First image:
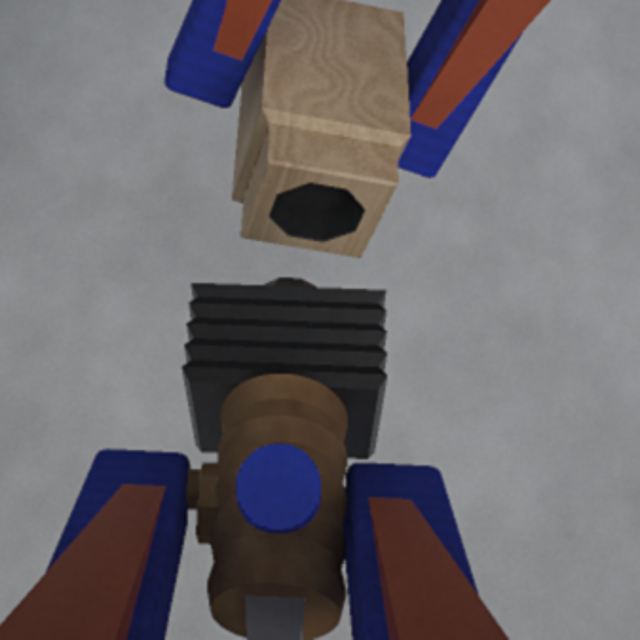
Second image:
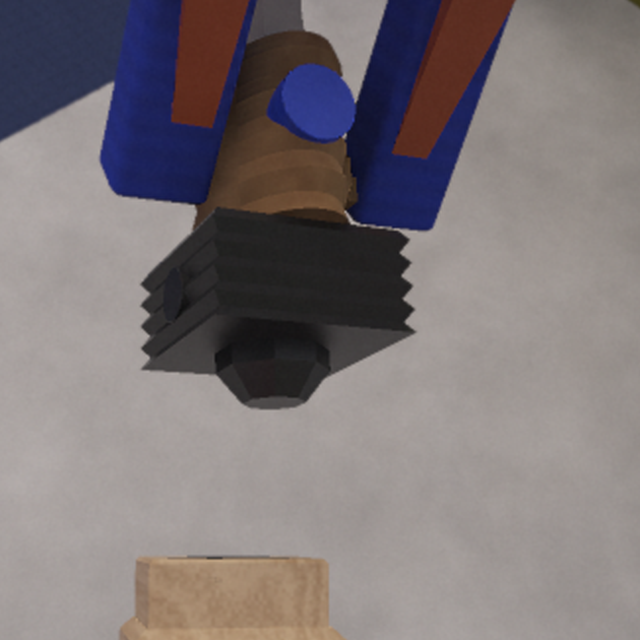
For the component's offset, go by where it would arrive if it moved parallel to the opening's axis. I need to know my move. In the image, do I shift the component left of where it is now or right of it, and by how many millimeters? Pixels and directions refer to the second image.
Left of it, 5.0 mm
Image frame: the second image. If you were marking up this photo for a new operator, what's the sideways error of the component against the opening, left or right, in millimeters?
Right, 5.0 mm
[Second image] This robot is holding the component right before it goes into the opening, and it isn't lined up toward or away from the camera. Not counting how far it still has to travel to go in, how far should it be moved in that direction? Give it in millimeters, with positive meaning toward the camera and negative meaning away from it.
-3.6 mm
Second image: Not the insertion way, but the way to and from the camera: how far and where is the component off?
3.6 mm too close to the camera
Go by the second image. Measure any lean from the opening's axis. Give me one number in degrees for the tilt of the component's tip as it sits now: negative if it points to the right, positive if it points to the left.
-1.9°
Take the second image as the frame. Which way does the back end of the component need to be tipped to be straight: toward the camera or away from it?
The back end needs to be tipped toward the camera.
